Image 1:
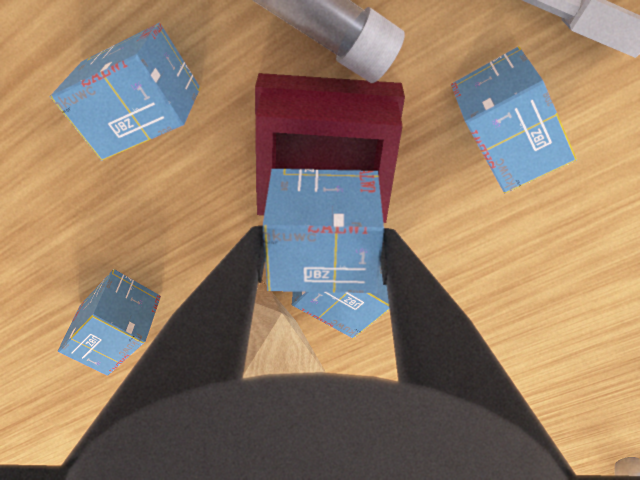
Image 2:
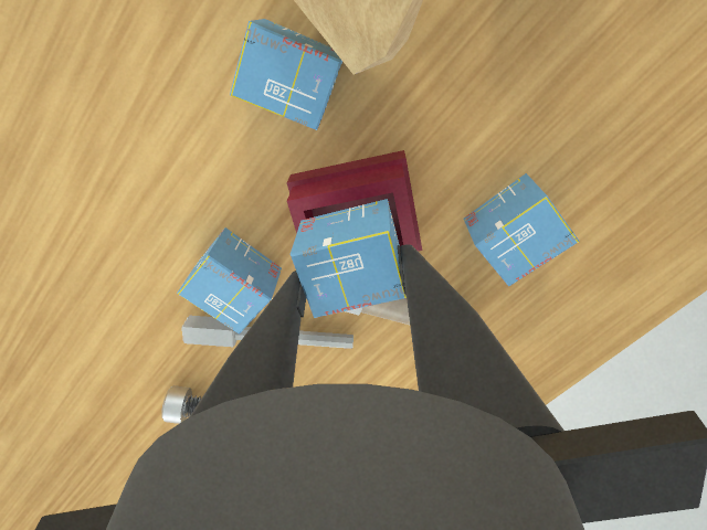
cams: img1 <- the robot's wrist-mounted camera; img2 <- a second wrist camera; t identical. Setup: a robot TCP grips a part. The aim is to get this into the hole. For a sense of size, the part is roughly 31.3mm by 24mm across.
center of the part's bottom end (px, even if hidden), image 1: [324, 201]
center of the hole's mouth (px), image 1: [325, 173]
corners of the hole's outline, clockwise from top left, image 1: [272, 132], [383, 139], [373, 210], [271, 204]
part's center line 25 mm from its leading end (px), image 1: [322, 254]
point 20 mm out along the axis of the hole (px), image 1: [324, 209]
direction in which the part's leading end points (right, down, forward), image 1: [0.01, -0.63, 0.77]
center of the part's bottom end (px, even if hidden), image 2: [352, 239]
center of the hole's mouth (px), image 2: [355, 234]
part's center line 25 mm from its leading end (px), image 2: [350, 272]
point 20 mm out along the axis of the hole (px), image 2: [354, 258]
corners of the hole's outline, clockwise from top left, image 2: [303, 210], [393, 192], [405, 256], [321, 272]
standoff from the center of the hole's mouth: 11.3 mm
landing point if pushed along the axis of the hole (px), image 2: [353, 226]
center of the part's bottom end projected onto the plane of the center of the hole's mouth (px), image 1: [324, 181]
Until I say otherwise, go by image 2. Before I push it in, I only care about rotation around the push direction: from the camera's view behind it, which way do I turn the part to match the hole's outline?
Clockwise
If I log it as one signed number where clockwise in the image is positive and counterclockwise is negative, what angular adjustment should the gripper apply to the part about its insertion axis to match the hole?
3°
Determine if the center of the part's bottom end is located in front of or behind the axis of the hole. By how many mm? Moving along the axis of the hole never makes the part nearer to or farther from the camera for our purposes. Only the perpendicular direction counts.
in front, 3.1 mm
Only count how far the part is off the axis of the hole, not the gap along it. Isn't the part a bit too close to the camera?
Yes
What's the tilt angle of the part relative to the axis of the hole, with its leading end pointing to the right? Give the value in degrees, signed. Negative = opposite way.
0
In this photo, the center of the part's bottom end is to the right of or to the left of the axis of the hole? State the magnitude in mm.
left, 0.9 mm
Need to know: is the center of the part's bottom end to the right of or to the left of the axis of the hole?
left
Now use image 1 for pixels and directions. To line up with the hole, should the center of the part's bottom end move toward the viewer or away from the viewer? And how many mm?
toward, 3.2 mm
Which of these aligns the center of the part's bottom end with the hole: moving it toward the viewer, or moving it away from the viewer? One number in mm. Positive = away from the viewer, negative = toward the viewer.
-3.2
